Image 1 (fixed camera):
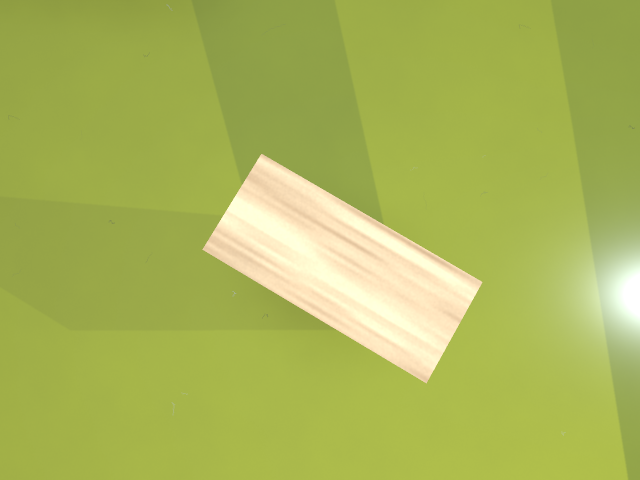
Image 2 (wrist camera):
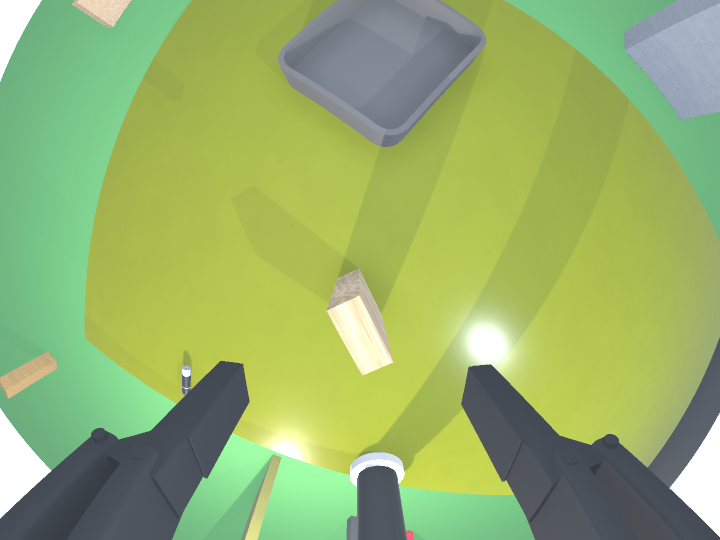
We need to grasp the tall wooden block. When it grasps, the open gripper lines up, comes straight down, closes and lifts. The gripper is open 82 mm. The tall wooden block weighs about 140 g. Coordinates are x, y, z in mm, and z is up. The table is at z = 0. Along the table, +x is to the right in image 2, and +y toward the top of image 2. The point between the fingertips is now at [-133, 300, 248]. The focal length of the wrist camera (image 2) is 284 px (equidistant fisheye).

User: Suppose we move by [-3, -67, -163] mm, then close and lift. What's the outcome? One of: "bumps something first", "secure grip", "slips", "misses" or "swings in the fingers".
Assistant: slips
